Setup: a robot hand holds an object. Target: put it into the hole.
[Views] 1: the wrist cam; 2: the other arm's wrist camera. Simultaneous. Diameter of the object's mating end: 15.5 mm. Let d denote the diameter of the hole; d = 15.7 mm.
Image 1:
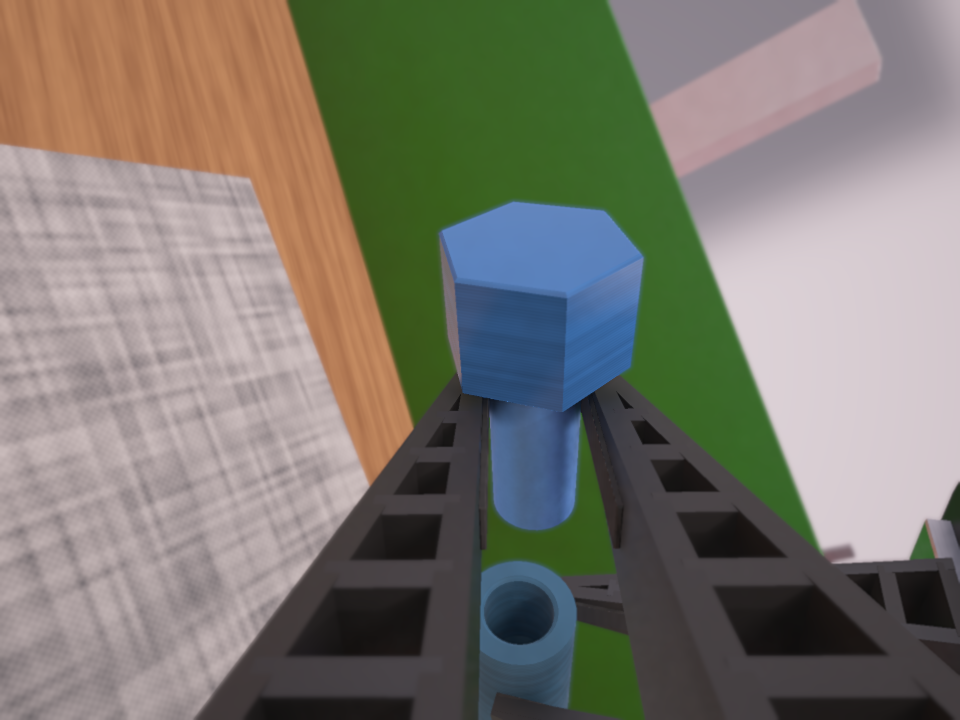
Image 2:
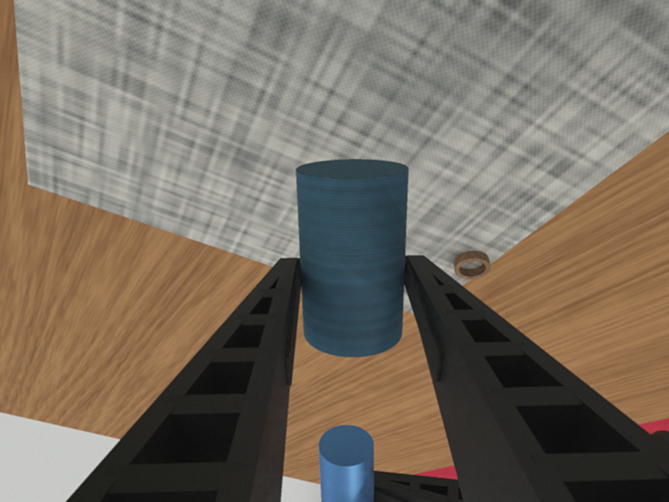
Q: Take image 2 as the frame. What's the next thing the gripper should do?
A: Move the object 2 mm right and 2 mm to the far side. Then guide it straight in.
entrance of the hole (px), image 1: (519, 609)
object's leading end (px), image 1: (534, 497)
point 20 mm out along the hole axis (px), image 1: (519, 553)
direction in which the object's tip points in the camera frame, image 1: [0.04, 0.80, 0.60]
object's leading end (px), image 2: (346, 444)
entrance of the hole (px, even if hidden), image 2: (352, 329)
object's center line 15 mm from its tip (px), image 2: (347, 484)
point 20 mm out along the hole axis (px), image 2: (352, 393)
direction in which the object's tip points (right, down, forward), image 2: [-0.03, -0.94, -0.35]
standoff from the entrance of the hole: 35 mm
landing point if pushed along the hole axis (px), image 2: (345, 334)
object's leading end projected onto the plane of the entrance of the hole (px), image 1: (531, 603)

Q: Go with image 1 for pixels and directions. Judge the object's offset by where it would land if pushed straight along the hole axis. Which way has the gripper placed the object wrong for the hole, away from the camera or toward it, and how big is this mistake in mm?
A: Away from the camera, 1 mm.

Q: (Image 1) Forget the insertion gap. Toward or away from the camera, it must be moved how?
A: Toward the camera
